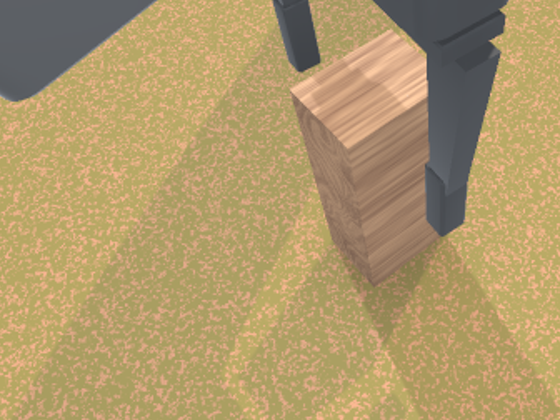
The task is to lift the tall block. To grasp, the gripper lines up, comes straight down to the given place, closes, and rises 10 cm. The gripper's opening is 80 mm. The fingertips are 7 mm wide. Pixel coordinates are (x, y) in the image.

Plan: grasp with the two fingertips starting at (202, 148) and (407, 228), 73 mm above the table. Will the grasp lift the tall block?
No.
